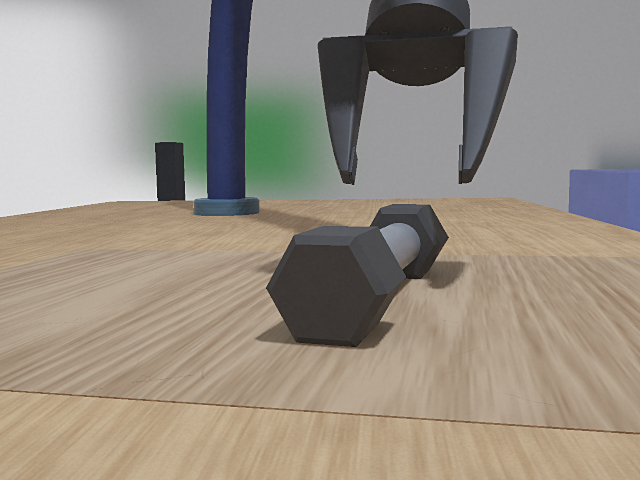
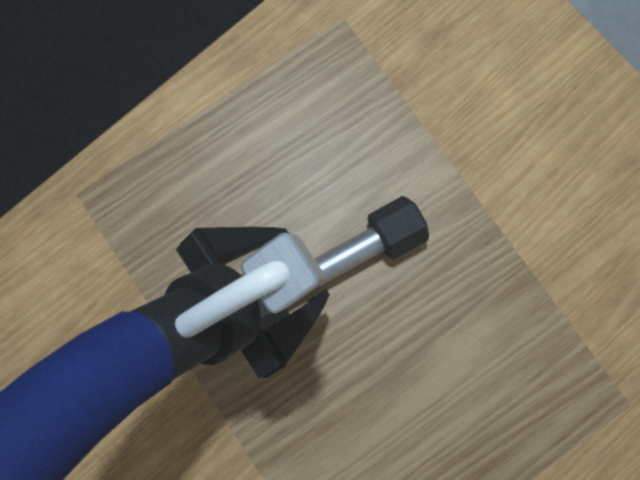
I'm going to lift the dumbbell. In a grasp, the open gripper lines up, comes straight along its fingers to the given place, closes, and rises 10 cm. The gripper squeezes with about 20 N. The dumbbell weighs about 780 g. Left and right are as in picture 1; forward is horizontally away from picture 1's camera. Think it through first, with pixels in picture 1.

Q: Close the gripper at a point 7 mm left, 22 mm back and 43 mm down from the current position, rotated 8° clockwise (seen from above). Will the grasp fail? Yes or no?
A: Open fingertips: (344, 267) and (452, 272)
Their height above the table: 15 mm
Way in: clear.
The fingers overlap it by 27 mm from their tips.
Width at the pads: 23 mm
Once gripped, the pads press on it head-on.
Weight: about 780 g
Center of mass: (379, 256)
The pads can hold that.
Answer: No
